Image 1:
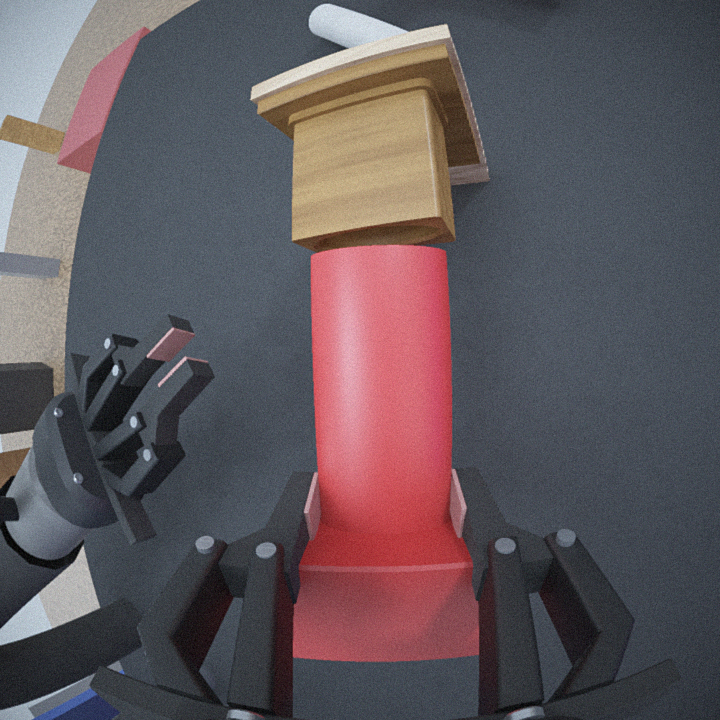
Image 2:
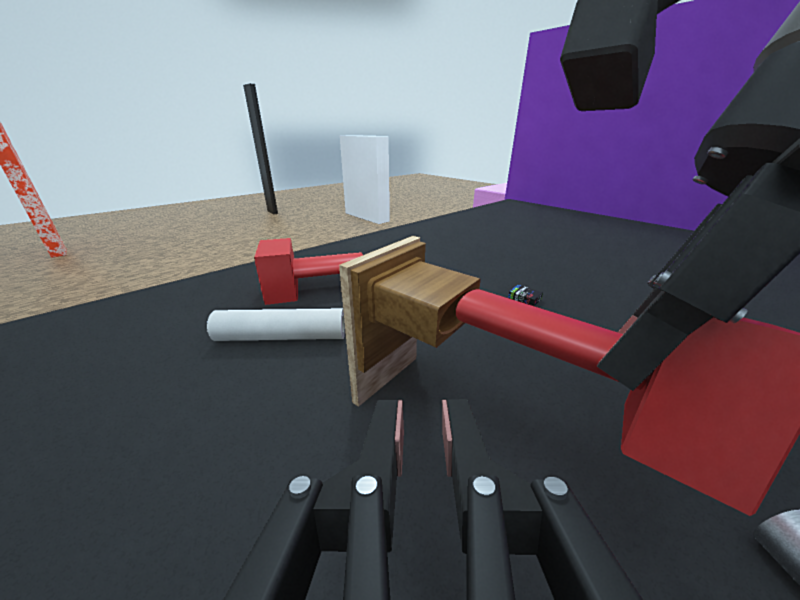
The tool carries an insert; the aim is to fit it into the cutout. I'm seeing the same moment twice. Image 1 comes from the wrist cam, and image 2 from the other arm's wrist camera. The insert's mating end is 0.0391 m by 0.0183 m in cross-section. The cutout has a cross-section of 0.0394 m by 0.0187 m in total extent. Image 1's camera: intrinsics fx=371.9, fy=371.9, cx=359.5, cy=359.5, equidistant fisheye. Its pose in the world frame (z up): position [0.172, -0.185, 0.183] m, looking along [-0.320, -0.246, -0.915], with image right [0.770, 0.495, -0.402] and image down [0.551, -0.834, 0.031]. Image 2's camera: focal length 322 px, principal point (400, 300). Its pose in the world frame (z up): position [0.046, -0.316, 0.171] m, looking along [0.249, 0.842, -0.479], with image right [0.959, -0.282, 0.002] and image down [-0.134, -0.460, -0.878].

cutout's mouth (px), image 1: (375, 239)
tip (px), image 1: (378, 254)
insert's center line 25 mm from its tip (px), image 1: (381, 341)
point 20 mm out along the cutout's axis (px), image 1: (377, 304)
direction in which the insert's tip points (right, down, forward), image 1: [-0.03, -1.00, -0.02]
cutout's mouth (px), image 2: (459, 311)
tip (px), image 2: (472, 305)
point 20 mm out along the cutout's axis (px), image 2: (493, 323)
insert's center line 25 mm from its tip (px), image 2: (518, 321)
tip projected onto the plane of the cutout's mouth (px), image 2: (462, 302)
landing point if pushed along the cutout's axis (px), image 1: (377, 233)
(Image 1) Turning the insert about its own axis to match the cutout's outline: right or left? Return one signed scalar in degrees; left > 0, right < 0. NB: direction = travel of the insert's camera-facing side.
20
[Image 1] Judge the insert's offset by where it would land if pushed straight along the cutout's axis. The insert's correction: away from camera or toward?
Away from the camera.
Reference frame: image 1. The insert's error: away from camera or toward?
Toward the camera.
